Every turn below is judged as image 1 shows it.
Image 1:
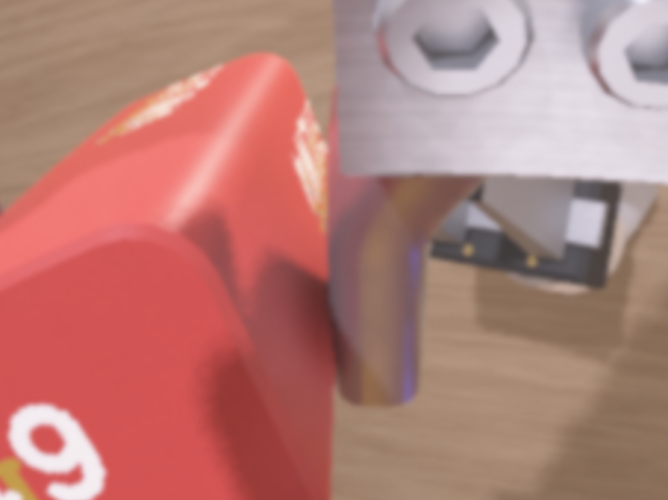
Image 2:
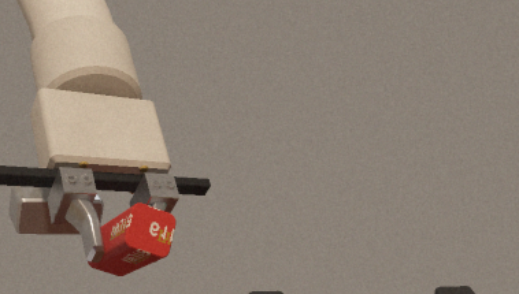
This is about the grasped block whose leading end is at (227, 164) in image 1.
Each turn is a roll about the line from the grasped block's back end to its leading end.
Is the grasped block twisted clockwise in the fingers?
No
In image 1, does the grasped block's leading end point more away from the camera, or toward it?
Away
